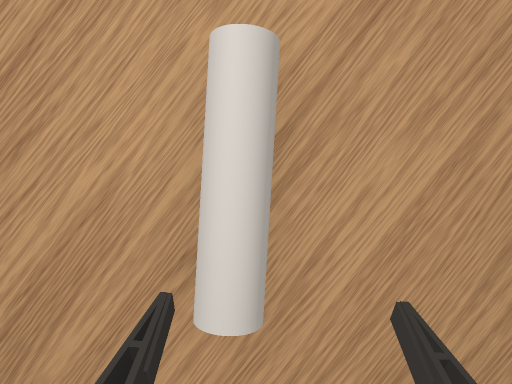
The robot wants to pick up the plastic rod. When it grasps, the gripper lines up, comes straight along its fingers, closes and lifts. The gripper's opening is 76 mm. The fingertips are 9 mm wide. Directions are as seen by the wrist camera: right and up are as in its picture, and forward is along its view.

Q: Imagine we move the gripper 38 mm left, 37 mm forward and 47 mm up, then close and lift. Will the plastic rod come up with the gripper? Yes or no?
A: No
